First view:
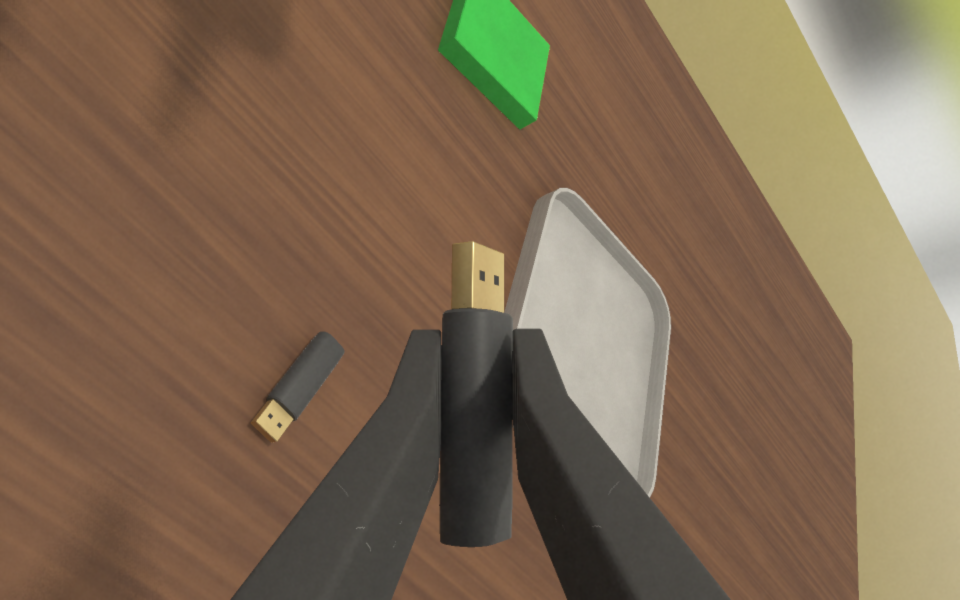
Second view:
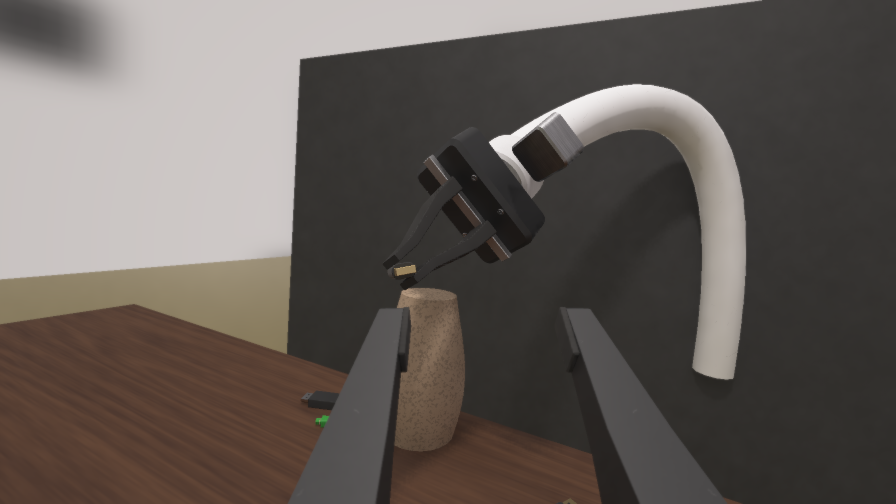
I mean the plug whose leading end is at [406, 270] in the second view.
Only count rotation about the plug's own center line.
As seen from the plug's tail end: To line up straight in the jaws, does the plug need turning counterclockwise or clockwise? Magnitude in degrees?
Clockwise, 30°
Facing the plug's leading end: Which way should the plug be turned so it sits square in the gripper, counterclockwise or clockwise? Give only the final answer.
Counterclockwise
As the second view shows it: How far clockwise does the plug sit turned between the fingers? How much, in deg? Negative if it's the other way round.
30
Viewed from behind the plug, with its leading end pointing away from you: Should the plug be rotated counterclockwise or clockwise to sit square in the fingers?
Clockwise
